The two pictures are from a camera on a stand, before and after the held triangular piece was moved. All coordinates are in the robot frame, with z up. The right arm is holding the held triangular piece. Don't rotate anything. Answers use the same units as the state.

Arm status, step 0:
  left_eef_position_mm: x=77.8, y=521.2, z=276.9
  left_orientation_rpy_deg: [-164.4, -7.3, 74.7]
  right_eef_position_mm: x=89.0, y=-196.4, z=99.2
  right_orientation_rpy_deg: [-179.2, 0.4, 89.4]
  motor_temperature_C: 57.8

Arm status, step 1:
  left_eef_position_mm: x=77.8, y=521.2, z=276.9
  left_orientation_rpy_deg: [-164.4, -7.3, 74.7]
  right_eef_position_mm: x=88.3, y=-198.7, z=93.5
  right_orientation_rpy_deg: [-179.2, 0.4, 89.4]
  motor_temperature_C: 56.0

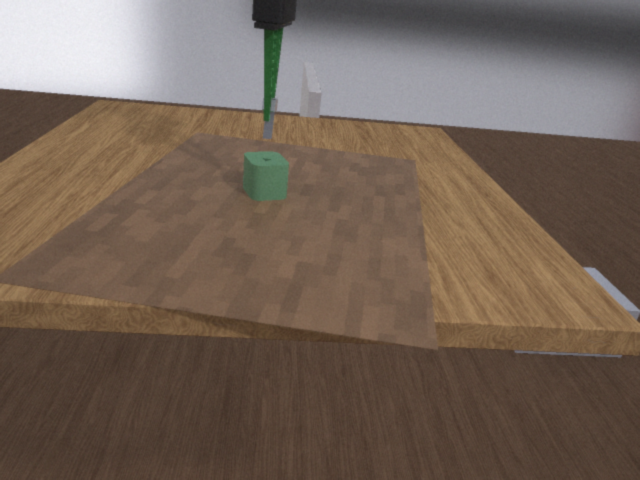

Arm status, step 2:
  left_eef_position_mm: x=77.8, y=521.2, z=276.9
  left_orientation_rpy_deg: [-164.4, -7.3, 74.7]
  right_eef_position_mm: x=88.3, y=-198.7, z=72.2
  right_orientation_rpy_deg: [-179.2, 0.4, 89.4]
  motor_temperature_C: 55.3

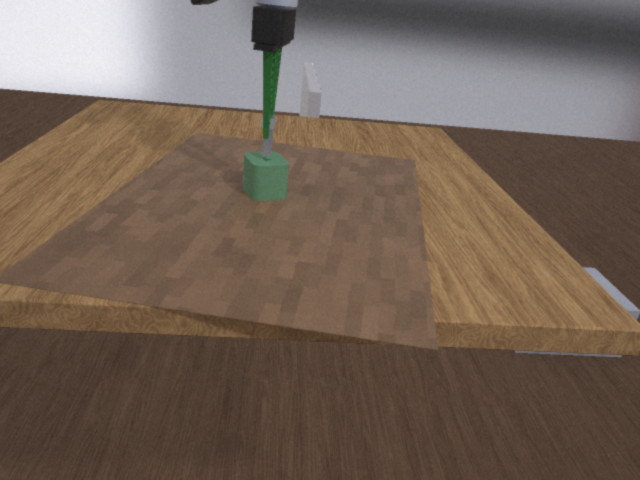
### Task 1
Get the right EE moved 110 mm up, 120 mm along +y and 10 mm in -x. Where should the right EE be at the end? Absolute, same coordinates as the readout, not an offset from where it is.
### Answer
x=78.3, y=-78.7, z=182.2
